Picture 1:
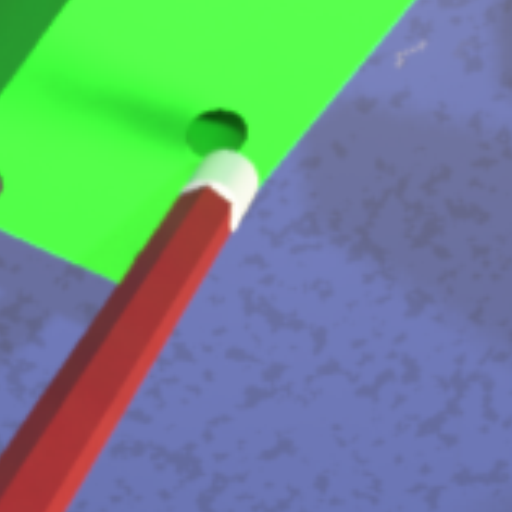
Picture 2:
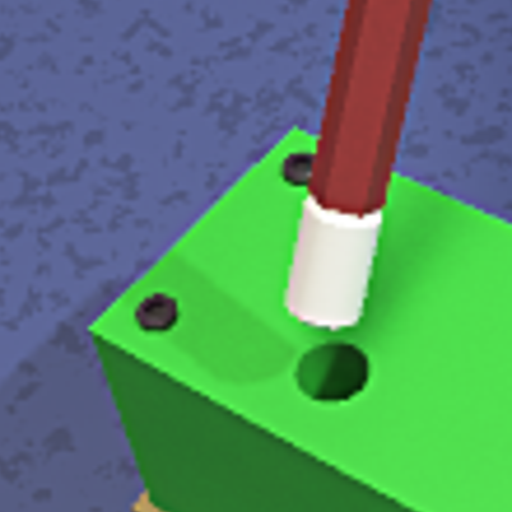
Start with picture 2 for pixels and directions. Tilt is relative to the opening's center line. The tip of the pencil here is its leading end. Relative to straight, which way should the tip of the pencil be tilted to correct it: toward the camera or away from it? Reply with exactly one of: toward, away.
away

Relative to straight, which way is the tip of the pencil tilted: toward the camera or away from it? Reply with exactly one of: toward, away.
toward

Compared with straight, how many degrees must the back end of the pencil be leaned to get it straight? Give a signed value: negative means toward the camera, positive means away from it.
-19°

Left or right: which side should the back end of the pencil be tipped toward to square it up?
Left
